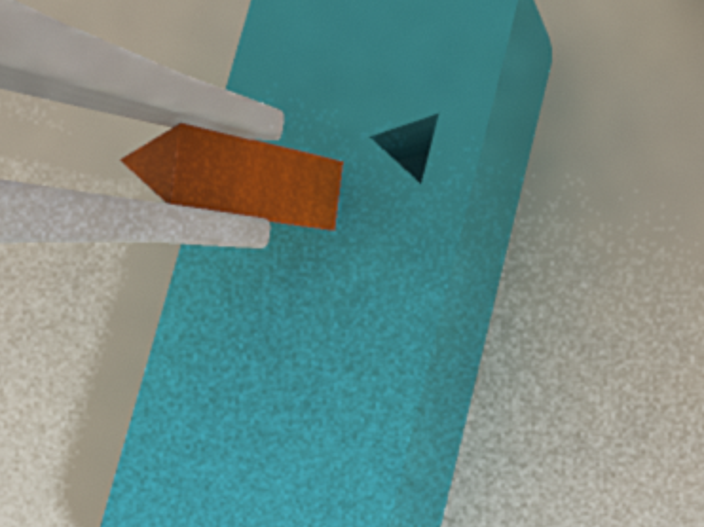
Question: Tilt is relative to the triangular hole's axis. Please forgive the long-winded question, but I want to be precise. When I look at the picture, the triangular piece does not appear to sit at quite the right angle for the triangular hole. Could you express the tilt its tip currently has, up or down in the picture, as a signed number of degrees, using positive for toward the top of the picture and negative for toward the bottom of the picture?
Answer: +5°

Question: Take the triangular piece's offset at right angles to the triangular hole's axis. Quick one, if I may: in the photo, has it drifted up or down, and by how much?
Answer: Down, 6 mm

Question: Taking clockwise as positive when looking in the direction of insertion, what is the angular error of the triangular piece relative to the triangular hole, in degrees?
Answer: -5°

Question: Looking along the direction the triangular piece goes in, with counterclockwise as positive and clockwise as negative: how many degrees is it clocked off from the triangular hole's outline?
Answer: 5°

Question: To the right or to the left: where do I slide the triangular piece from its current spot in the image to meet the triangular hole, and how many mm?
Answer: To the right, 9 mm

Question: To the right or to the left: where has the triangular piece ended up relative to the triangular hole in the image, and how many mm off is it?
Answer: To the left, 9 mm

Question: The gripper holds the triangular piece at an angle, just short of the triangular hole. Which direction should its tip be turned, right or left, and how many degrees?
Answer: Left, 15 degrees
